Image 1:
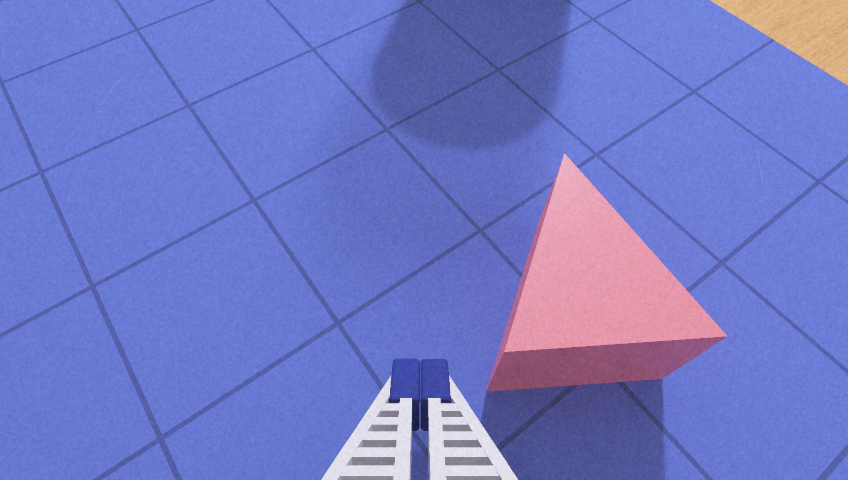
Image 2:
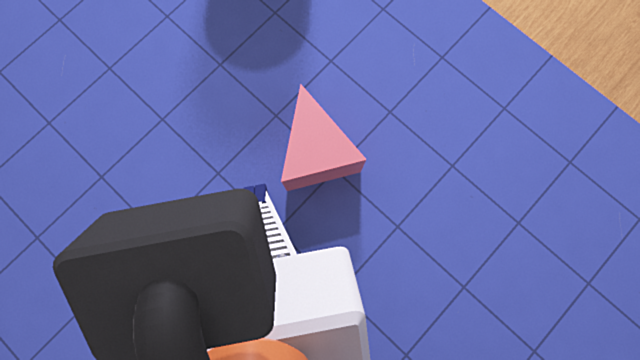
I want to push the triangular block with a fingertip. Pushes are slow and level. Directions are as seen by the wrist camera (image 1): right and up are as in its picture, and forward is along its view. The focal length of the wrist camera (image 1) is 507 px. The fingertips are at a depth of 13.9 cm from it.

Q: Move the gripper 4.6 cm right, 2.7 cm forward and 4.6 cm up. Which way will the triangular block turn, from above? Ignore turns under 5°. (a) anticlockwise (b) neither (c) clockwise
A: c

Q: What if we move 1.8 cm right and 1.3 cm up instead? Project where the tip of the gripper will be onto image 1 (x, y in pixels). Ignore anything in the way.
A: (485, 324)

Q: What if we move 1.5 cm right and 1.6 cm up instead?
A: (474, 314)
